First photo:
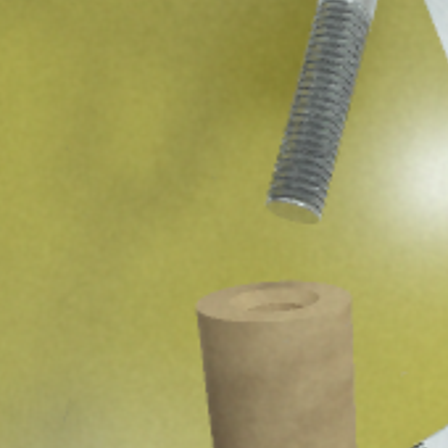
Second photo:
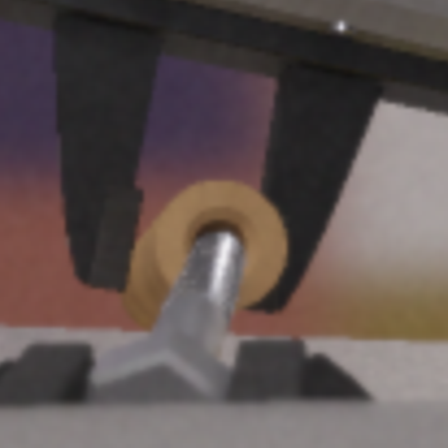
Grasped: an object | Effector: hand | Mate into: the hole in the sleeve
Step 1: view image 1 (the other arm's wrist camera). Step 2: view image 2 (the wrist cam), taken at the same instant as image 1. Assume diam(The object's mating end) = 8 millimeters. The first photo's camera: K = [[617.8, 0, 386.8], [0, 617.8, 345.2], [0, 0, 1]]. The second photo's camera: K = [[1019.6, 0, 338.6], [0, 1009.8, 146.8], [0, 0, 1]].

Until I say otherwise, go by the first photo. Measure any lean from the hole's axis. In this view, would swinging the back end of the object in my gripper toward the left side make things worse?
No

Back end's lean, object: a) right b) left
a
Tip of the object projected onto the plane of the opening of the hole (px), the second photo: (203, 269)
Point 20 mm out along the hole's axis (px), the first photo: (263, 139)
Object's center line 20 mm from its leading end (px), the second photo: (201, 302)
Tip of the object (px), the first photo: (292, 213)
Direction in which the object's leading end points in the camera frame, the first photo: [-0.22, 0.97, -0.13]
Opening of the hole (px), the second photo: (222, 244)
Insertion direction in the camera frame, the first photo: [0.01, 0.94, 0.34]
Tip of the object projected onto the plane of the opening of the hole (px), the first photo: (297, 290)
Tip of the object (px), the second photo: (218, 258)
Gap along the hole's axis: 10.6 mm
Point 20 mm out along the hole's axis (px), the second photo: (255, 218)

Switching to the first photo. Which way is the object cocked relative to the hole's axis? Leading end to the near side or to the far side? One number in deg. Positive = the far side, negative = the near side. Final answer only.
-25

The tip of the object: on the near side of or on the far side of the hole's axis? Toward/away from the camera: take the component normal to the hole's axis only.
Far side

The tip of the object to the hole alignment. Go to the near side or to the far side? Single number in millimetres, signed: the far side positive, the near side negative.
-3.9
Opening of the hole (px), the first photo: (275, 299)

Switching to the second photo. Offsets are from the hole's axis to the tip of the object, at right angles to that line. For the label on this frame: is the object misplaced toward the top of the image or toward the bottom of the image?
Bottom

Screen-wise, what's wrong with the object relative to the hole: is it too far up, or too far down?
It's too far down on the screen.
